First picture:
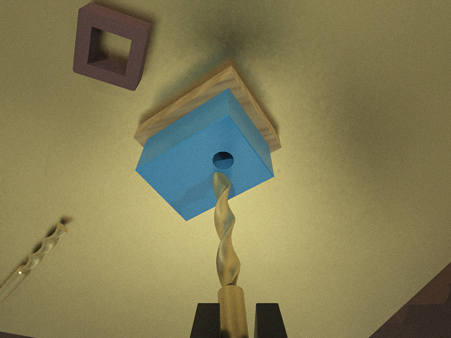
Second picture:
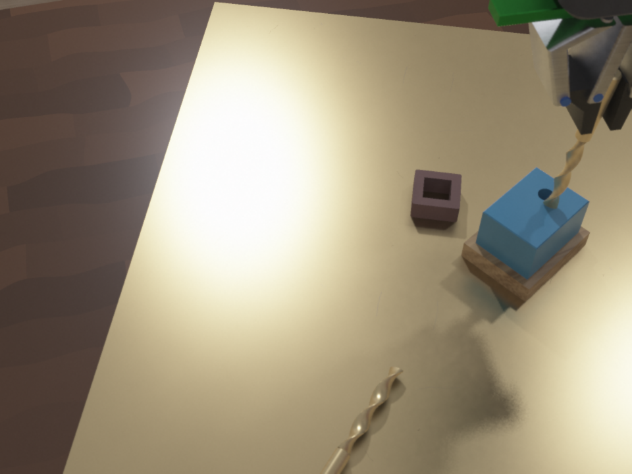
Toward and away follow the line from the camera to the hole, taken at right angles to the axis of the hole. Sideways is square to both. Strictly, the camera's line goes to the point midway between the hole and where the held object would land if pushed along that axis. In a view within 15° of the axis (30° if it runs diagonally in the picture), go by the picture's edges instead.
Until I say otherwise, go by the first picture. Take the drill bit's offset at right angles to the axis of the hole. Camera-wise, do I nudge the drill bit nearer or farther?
nearer

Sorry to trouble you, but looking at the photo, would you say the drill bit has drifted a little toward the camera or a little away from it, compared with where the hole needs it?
away

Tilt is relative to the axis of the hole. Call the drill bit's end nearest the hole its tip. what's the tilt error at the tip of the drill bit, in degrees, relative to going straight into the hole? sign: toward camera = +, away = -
+4°

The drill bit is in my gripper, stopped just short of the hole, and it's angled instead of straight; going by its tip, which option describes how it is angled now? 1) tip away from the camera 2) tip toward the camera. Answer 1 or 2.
2

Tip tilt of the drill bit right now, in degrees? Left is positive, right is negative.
+4°

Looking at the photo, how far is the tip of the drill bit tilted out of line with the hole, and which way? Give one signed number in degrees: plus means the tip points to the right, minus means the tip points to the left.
-4°
